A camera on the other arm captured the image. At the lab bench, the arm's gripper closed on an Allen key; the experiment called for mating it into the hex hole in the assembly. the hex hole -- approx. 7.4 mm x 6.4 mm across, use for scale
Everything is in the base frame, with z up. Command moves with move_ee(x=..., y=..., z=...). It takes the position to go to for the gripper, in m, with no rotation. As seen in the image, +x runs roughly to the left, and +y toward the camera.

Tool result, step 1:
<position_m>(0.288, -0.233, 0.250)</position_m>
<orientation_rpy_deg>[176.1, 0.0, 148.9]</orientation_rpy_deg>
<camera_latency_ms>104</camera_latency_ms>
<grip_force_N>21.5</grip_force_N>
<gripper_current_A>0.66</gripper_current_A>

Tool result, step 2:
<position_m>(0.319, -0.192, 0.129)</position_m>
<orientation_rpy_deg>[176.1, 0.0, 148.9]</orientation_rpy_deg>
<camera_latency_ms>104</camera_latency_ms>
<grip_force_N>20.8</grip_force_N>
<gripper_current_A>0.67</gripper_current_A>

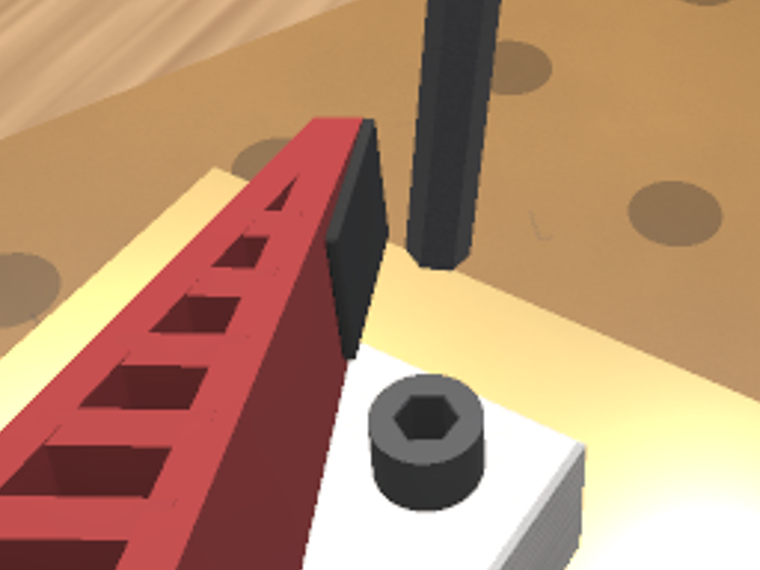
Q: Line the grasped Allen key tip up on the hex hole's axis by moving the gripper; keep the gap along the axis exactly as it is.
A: move_ee(x=0.321, y=-0.189, z=0.129)
